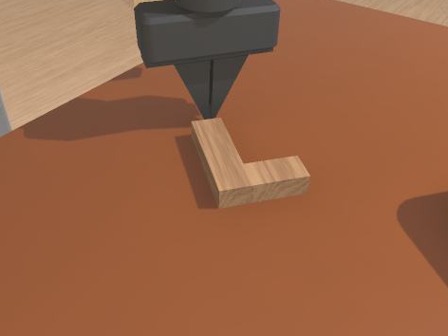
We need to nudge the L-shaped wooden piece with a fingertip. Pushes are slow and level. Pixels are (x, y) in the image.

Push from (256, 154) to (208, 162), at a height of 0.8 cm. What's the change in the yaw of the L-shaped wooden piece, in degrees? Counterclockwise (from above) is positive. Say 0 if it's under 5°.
19
